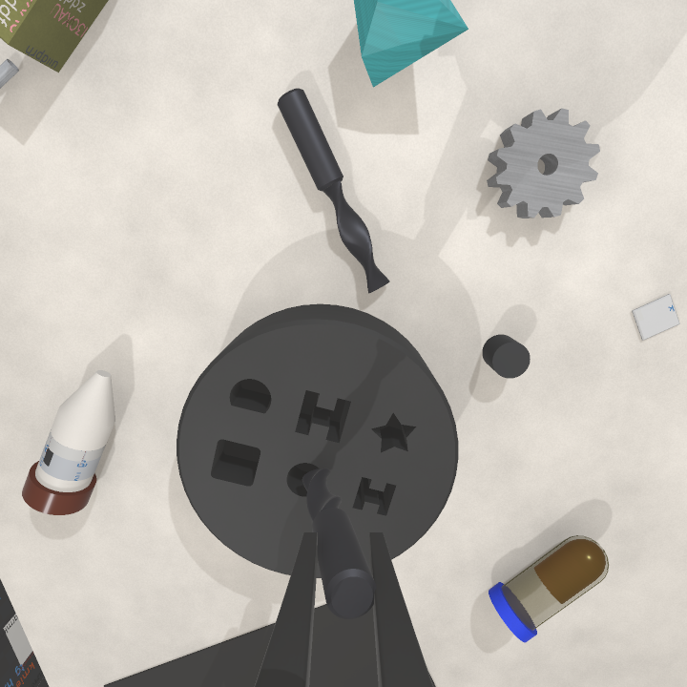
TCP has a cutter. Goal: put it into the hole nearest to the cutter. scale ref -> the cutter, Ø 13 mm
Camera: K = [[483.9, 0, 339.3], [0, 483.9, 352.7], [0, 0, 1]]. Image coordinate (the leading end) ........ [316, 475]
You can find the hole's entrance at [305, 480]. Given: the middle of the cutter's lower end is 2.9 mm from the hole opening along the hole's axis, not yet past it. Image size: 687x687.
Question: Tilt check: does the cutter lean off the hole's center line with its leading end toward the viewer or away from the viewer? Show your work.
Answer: If it were straight, the cutter would be seen about 29° from end-on
It's seen about 19° from end-on
Its rear end leans 29 - 19 = 10° toward the viewer, so its leading end points away from the viewer
=> Away

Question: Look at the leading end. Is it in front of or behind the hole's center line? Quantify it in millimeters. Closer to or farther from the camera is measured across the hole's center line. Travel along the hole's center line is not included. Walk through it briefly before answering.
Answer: Leading end at [316, 475], hole at [305, 480]
Gap along the axis ≈ 2.9 mm
Pushed straight in, it lands at [316, 472]
Its miss has a component of 8.9 px toward the viewer
Scale that way ≈ 2.07 px/mm
Offset = 8.9 / 2.07 = 4.3 mm
=> In front, 4.3 mm

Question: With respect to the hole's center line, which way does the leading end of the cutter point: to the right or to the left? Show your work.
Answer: Leading end at [316, 475]
50 mm back along its center line: [330, 524]
If it were straight, that would be at [308, 549]
The difference has a component of 18.7 px to the right
At about 3.02 px/mm, that's 18.7 / 3.02 = 6.2 mm
Its rear end leans asin(6.2 / 50) = 7° that way, so its leading end points to the left
=> Left

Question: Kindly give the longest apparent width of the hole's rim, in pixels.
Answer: 38 px

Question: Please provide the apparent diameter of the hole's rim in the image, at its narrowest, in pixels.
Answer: 34 px

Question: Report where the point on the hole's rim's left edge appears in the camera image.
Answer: [286, 477]

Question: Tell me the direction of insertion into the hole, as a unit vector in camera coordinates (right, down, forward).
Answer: [0.01, -0.25, 0.97]

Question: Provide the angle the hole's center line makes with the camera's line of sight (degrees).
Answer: 29°

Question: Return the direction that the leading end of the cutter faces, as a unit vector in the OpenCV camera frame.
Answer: [-0.14, -0.07, 0.99]

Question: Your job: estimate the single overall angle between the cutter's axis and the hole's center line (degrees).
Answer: 13°
